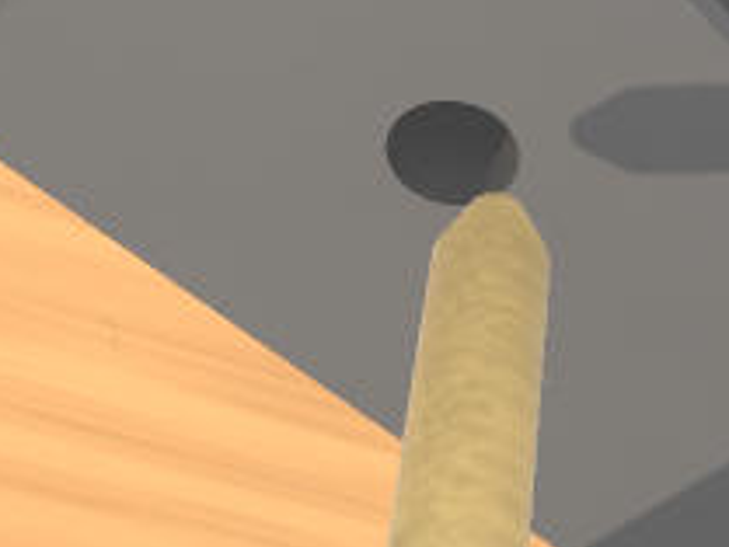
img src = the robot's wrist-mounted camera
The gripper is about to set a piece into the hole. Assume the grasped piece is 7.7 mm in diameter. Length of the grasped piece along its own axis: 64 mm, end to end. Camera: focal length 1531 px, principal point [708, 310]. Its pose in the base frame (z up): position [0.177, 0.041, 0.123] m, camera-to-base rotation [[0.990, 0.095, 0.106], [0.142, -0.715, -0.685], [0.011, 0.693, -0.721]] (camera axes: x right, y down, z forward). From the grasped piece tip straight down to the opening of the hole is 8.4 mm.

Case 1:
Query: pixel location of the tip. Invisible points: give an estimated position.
[497, 214]

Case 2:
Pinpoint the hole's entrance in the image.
[453, 154]

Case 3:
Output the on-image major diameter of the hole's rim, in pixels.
135 px

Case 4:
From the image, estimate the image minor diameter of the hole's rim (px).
103 px

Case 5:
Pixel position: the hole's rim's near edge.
[460, 101]

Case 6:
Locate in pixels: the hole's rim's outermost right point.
[519, 165]

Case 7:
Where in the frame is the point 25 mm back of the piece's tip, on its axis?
[461, 516]

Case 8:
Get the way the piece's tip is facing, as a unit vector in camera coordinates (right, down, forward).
[-0.02, -0.72, 0.69]

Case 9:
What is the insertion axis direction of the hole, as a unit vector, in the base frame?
[0.00, 0.00, -1.00]

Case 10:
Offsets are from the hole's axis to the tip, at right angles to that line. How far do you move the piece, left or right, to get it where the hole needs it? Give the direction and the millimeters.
4 mm left

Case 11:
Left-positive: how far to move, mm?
4 mm

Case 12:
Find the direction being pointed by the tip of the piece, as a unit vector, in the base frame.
[-0.01, 0.04, -1.00]

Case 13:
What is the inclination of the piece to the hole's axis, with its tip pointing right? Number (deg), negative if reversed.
-1

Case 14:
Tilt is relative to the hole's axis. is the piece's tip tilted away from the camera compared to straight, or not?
no

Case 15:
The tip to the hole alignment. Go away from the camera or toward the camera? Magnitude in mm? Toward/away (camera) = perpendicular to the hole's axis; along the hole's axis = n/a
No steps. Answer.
Away, 2 mm

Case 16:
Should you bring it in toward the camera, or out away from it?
Out away from it
